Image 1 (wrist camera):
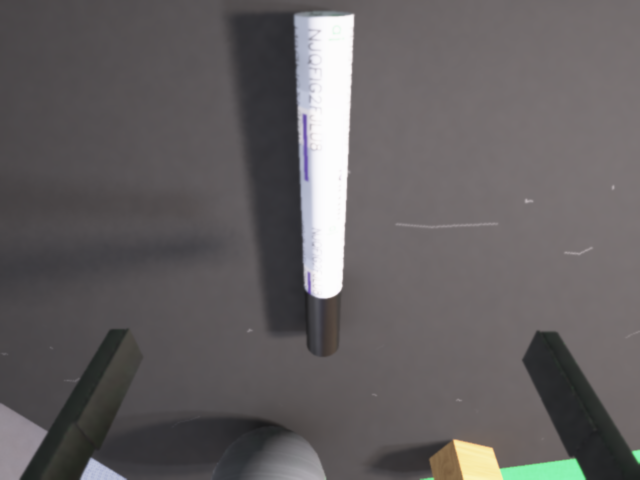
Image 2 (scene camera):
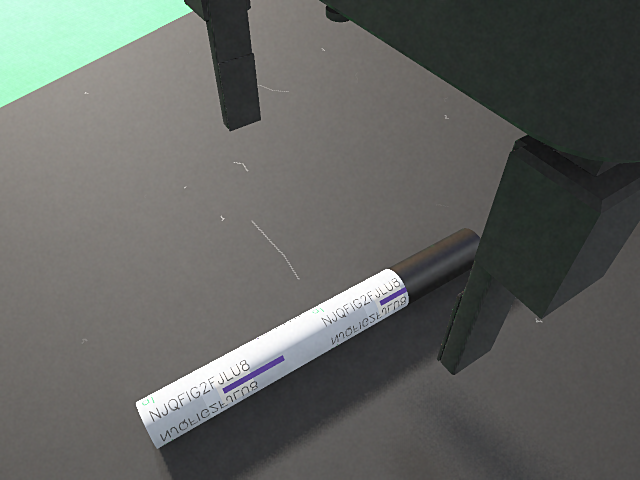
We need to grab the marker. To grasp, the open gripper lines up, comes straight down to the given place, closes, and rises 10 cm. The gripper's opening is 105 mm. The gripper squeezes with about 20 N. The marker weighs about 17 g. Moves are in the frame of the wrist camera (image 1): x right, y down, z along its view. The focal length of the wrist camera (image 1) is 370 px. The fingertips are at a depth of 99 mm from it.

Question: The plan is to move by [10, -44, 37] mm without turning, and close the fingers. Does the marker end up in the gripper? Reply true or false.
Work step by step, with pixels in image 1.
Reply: Open fingertips: [212, 195] and [498, 194]
Their height above the table: 6 mm
Way in: clear.
The fingers overlap it by 10 mm from their tips.
Width at the pads: 17 mm
Once gripped, the pads press on it head-on.
Weight: about 17 g
Center of mass: [323, 227], 13 mm horizontally from the middle of where it's gripped
The pads can hold that.
Answer: true
